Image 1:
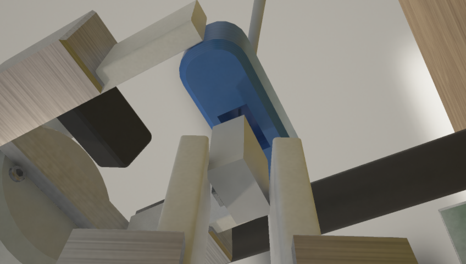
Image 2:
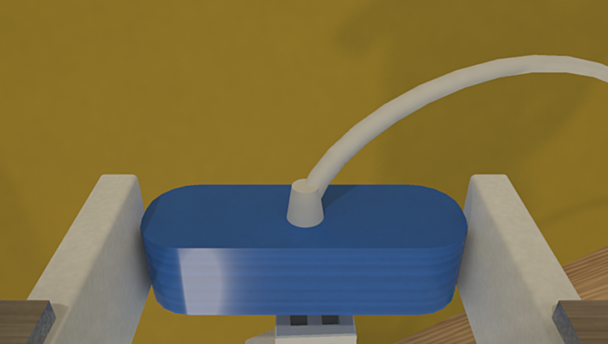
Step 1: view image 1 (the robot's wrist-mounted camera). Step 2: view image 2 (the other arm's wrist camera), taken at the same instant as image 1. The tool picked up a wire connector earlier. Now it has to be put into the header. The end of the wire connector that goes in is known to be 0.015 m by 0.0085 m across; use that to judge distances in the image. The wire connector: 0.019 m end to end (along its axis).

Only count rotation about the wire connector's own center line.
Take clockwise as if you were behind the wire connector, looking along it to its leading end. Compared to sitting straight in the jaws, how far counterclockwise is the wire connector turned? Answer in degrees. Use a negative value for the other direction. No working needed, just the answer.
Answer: 25.4
